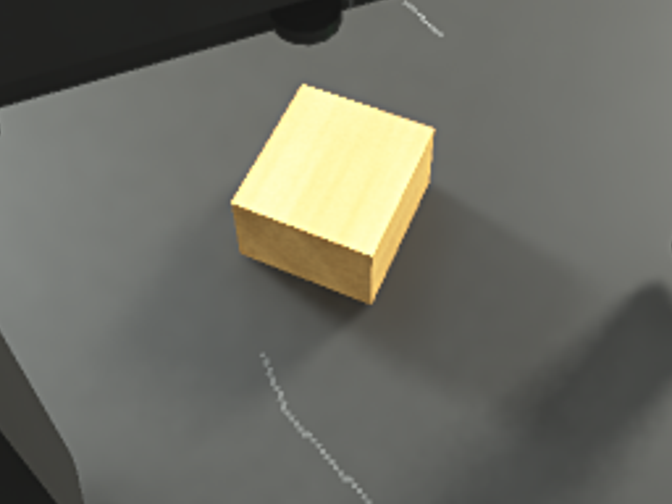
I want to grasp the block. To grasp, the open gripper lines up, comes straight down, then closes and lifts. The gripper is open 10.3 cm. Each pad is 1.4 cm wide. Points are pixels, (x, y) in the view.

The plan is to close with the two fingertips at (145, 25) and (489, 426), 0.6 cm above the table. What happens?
It's held firmly, and lifts cleanly.
